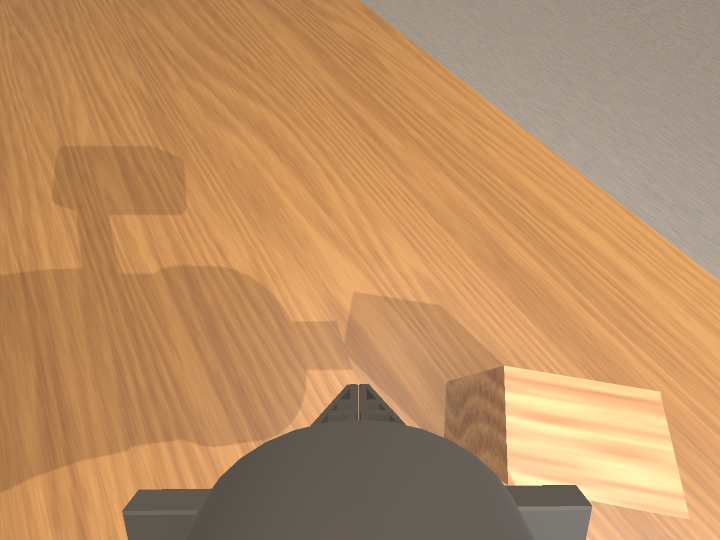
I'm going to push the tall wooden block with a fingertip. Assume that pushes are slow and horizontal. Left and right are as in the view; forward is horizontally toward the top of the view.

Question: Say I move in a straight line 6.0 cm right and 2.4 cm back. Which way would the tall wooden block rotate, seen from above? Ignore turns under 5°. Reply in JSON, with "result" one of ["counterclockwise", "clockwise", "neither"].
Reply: {"result": "counterclockwise"}
